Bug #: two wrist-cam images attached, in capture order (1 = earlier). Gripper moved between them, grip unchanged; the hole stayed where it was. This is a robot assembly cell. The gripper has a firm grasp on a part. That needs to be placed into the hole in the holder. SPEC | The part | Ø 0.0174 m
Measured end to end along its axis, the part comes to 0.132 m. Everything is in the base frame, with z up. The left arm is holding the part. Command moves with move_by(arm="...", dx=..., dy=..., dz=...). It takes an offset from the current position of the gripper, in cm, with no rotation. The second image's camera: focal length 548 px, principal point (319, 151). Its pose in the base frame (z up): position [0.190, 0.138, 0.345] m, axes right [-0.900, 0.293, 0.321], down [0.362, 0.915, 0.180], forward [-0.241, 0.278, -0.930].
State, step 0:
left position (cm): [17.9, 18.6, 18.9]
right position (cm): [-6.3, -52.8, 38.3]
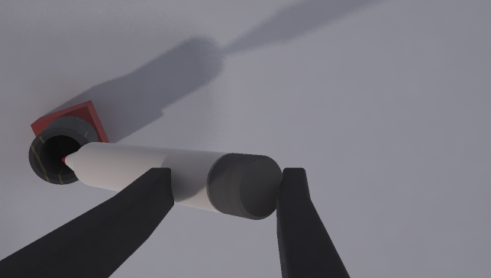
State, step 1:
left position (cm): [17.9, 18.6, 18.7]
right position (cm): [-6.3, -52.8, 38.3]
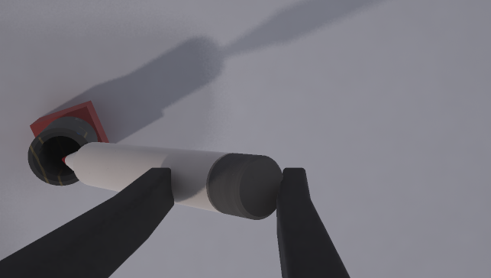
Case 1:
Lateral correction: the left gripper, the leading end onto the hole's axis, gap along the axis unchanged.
move_by(arm="left", dx=0.1, dy=-0.1, dz=0.0)
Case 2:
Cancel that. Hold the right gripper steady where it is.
move_by(arm="right", dx=0.0, dy=0.0, dz=0.0)
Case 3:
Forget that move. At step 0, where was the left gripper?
[17.9, 18.6, 18.9]
